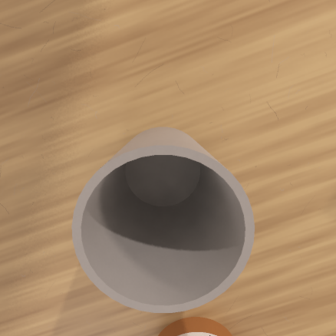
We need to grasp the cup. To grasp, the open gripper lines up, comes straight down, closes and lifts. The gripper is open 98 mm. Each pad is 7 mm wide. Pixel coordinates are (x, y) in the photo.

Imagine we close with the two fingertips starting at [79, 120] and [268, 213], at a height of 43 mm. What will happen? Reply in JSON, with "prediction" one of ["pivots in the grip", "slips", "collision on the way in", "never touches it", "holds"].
{"prediction": "holds"}
